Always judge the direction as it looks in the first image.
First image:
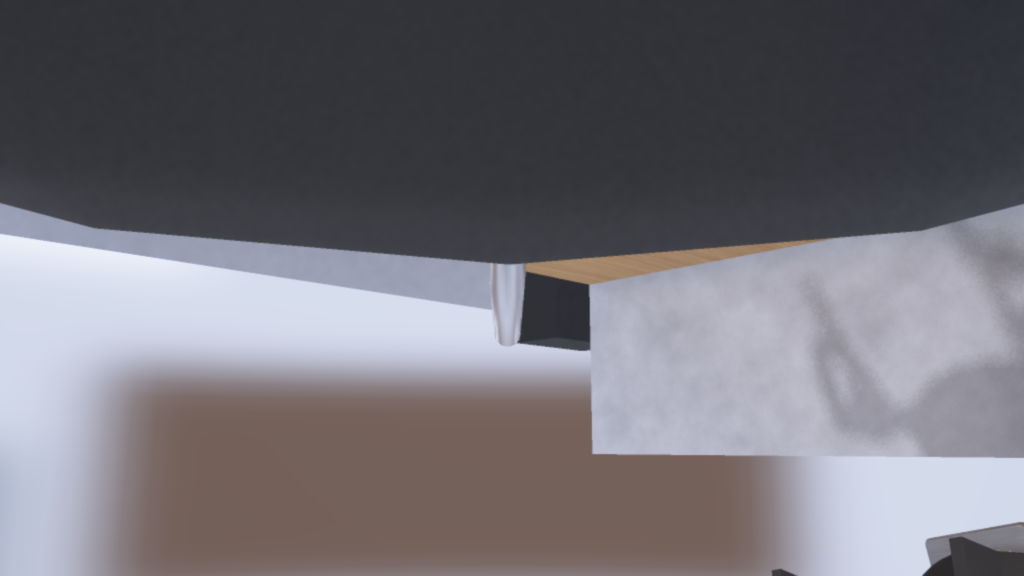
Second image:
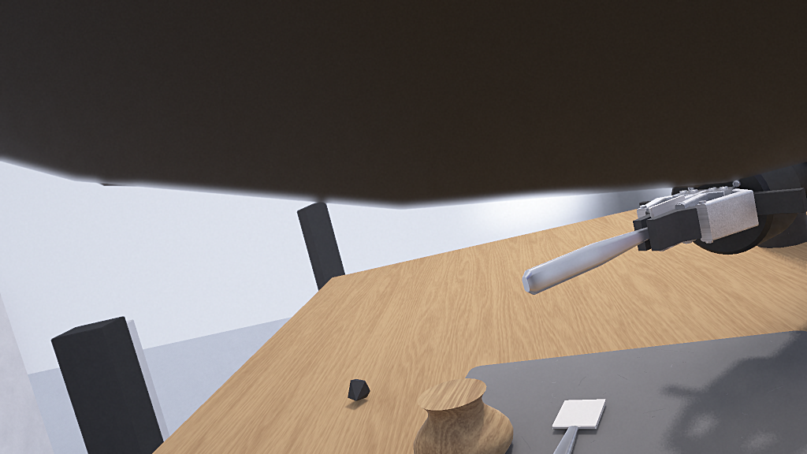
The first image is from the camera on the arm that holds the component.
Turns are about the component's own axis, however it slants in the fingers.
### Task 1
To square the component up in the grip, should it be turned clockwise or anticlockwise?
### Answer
anticlockwise

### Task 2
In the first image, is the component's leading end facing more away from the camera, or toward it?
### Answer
away
